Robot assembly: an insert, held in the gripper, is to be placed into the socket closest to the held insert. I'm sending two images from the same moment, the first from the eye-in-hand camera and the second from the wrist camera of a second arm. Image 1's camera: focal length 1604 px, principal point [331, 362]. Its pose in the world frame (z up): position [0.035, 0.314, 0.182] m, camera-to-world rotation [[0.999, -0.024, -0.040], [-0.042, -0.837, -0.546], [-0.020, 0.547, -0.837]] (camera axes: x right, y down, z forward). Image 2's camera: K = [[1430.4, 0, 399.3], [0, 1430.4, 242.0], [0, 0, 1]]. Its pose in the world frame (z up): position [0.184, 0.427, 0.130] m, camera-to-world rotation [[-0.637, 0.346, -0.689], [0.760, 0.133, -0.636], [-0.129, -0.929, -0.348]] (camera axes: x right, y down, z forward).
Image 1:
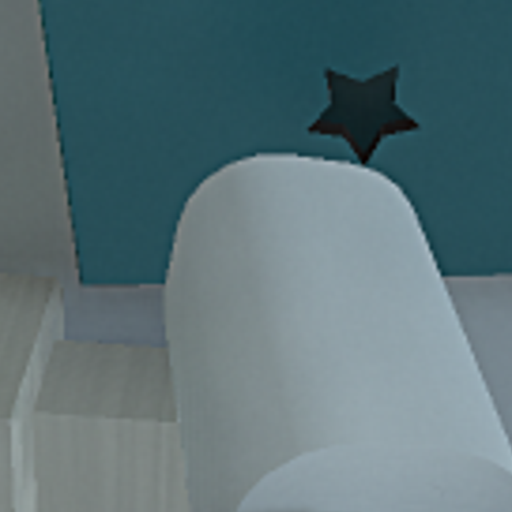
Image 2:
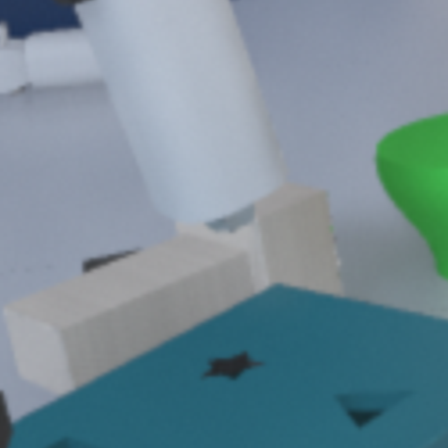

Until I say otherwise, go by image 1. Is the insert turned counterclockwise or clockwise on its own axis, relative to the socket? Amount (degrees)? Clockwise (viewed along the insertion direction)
16 degrees clockwise
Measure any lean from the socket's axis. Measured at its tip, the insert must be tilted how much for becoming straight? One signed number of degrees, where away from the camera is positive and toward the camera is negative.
+2°
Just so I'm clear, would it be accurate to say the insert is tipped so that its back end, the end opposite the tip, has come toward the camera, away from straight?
No
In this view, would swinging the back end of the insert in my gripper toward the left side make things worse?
No
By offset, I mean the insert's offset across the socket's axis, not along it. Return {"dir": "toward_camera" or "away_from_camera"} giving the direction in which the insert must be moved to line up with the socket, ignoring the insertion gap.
{"dir": "toward_camera"}
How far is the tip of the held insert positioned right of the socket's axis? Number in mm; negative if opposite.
-8
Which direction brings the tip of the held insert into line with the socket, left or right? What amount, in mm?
8 mm right
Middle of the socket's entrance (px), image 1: [362, 112]
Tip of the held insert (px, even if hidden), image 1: [279, 232]
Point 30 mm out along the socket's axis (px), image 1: [361, 247]
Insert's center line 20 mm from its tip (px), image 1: [310, 350]
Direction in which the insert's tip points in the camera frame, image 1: [-0.16, -0.57, 0.81]
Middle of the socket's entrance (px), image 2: [231, 366]
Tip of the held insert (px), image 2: [234, 224]
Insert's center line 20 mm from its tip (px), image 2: [197, 125]
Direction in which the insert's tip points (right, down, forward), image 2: [0.27, 0.86, 0.44]
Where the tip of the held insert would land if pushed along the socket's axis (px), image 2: [257, 347]
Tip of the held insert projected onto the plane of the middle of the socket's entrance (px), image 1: [290, 124]
